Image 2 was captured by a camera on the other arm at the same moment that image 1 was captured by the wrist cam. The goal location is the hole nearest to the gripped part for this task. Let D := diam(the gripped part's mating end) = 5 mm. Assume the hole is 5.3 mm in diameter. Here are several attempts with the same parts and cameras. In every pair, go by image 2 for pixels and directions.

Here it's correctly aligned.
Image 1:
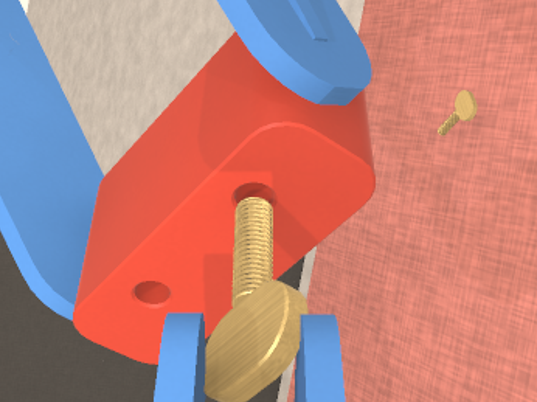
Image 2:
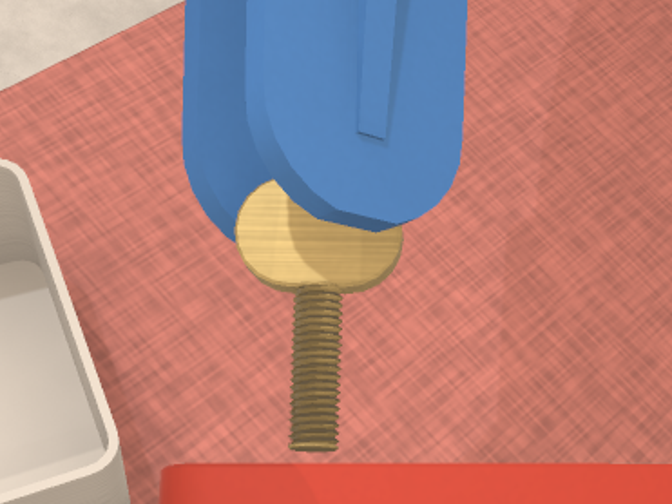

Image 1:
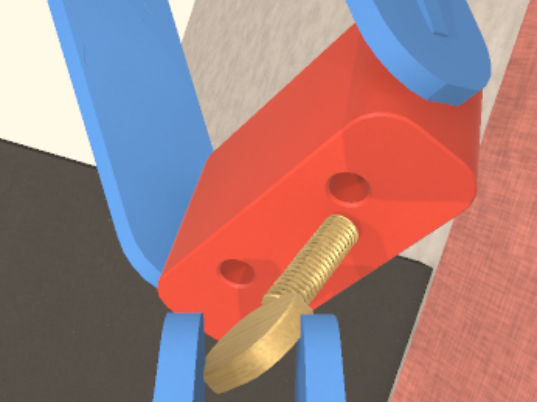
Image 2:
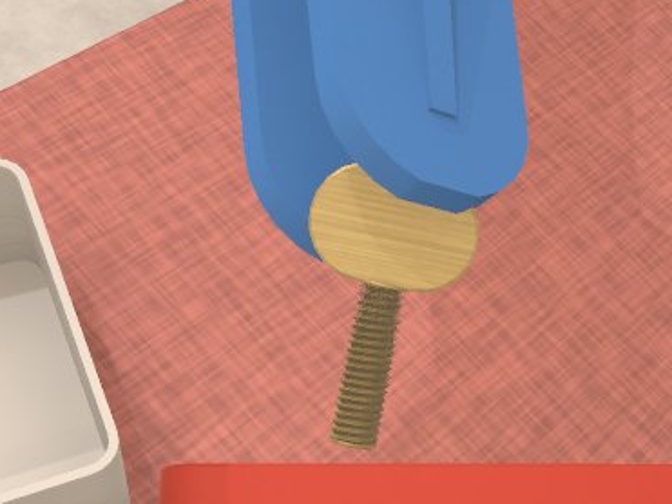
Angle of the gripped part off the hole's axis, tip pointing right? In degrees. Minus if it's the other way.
-9
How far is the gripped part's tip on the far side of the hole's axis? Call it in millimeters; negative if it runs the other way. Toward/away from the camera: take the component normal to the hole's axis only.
2
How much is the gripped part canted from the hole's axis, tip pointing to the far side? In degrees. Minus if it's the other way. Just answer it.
17
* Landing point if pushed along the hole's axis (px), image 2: (351, 472)
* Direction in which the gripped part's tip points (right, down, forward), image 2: [-0.20, 0.98, 0.07]
